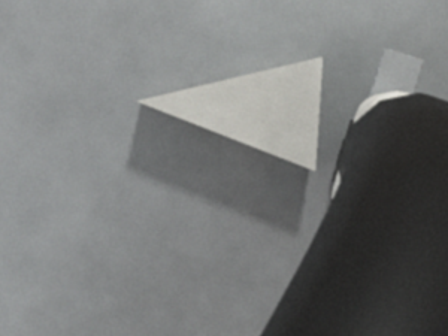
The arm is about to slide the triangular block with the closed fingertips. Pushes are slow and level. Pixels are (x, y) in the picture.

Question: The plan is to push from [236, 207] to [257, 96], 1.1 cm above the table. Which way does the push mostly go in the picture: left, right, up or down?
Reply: up

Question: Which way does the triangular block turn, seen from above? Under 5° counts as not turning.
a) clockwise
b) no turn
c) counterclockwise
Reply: b
